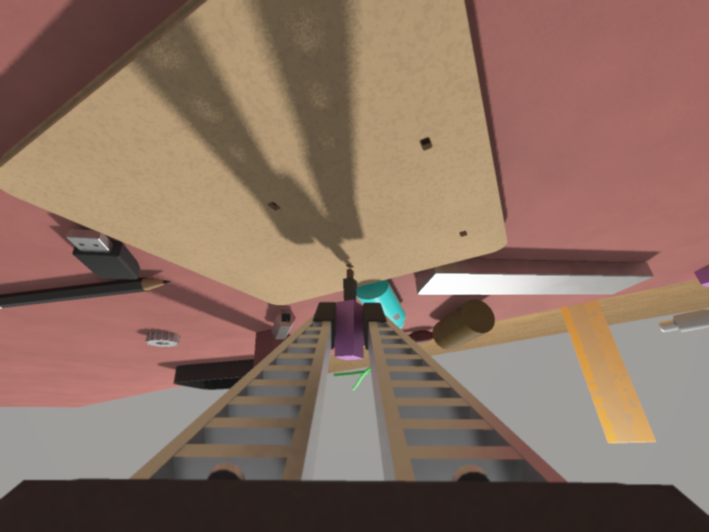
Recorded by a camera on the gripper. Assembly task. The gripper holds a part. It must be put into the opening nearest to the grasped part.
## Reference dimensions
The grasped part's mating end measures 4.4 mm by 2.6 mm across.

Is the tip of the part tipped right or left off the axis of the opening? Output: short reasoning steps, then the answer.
Tip at [350, 270]
30 mm back along its center line: [349, 326]
If it were straight, that would be at [353, 325]
The difference has a component of 4.1 px left
At about 2.05 px/mm, that's 4.1 / 2.05 = 2.0 mm
Its back end leans asin(2.0 / 30) = 4° that way, so its tip points right
=> Right

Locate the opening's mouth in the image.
[349, 266]

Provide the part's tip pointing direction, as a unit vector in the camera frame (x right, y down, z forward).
[0.01, -0.92, 0.39]

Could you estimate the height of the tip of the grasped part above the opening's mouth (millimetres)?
2.3 mm

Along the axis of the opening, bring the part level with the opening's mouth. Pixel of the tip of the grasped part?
[349, 266]
